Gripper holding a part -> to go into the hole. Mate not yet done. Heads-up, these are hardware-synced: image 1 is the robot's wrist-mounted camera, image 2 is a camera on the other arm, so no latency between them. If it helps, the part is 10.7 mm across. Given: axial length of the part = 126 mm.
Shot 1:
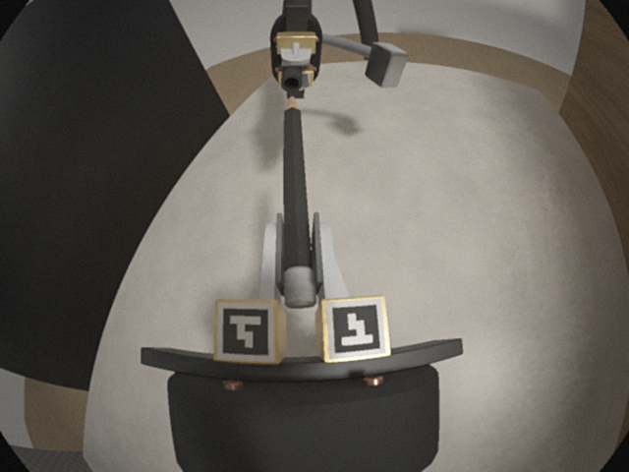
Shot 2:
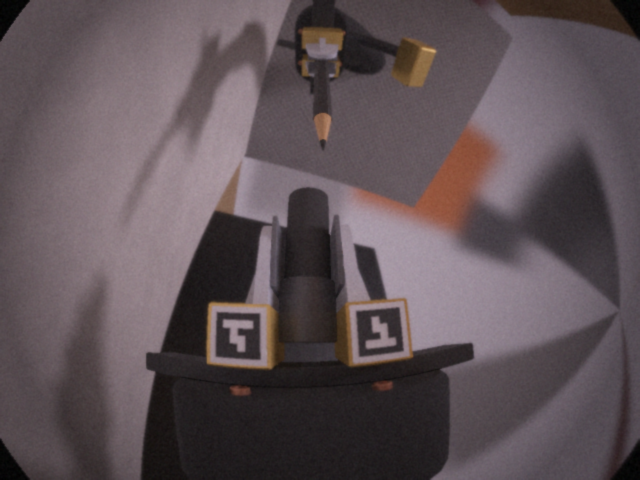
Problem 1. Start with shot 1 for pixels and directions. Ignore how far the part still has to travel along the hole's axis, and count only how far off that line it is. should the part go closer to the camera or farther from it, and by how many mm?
farther from the camera, 6.5 mm

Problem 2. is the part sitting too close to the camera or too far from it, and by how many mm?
too close to the camera, 6.5 mm

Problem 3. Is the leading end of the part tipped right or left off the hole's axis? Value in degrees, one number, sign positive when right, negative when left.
-1

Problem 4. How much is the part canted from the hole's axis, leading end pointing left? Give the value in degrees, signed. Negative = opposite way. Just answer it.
1

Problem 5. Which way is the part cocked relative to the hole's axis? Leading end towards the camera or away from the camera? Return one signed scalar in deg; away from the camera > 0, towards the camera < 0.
1

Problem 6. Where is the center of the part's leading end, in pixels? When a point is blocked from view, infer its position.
[292, 94]

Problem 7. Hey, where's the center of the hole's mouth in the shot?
[291, 83]

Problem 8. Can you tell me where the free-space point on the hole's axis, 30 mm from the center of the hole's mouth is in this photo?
[290, 103]

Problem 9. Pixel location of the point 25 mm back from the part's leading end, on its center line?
[292, 115]

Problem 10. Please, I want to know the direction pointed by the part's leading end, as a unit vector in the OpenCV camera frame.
[-0.08, -0.90, 0.43]

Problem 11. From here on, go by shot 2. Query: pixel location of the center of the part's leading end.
[323, 149]

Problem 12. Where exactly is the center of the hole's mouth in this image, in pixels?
[308, 199]

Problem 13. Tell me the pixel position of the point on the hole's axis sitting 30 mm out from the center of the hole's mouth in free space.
[309, 148]

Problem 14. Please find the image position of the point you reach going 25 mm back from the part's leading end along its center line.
[322, 118]

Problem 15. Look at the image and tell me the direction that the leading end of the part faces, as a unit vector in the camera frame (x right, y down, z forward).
[0.00, 0.92, -0.40]

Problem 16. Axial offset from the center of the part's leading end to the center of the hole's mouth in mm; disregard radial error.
28.6 mm

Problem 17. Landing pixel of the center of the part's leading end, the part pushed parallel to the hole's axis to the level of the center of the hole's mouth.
[324, 198]

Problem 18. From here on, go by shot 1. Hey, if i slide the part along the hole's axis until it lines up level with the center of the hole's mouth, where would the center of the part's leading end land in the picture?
[292, 76]

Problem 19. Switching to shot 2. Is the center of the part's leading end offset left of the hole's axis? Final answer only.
no

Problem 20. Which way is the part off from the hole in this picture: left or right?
right

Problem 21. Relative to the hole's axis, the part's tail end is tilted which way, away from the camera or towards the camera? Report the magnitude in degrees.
1 degree towards
